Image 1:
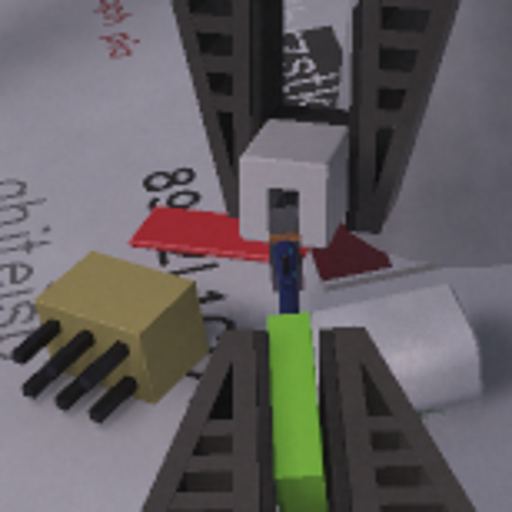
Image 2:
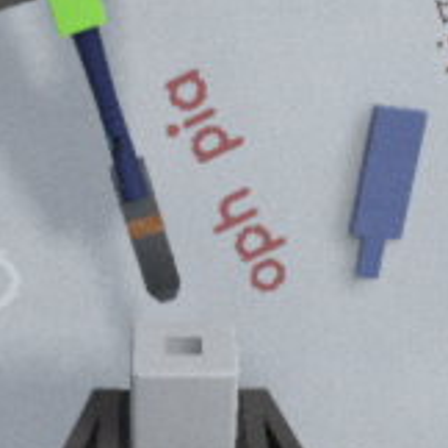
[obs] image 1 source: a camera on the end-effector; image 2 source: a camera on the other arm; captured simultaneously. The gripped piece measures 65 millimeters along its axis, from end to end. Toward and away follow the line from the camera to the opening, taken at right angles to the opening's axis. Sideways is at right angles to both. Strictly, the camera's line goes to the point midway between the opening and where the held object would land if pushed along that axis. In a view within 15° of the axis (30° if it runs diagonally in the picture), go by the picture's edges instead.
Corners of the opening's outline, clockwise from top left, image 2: (164, 336), (201, 336), (202, 355), (165, 355)
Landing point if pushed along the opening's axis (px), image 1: (297, 190)
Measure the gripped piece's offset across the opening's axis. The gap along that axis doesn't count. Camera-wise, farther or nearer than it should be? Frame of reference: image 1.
Nearer
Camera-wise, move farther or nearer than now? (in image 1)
Farther
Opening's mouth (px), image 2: (183, 345)
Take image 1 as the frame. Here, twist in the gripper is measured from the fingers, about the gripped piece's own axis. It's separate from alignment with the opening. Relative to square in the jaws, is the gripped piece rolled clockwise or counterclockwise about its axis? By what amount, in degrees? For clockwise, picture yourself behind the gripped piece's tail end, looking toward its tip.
Hard to tell from this view: probably between 10° clockwise and 21° counterclockwise. A closer look or another angle would help.
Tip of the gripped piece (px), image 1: (283, 213)
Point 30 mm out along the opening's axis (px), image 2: (188, 119)
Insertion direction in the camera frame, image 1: [0.26, -0.49, 0.83]
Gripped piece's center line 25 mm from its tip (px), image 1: (289, 309)
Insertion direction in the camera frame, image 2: [0.00, 0.82, 0.57]
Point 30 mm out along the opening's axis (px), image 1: (224, 297)
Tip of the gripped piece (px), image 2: (168, 298)
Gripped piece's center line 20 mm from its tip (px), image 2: (120, 145)
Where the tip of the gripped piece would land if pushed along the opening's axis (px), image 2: (167, 355)
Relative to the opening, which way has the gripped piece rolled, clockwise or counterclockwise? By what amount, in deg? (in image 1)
Can't tell exactly from this view: somewhere between 9° clockwise and 22° counterclockwise. I'd look again from closer, or from another side.
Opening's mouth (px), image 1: (283, 204)
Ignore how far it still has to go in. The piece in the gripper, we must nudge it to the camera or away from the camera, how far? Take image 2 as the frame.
Away from the camera, 3 mm.
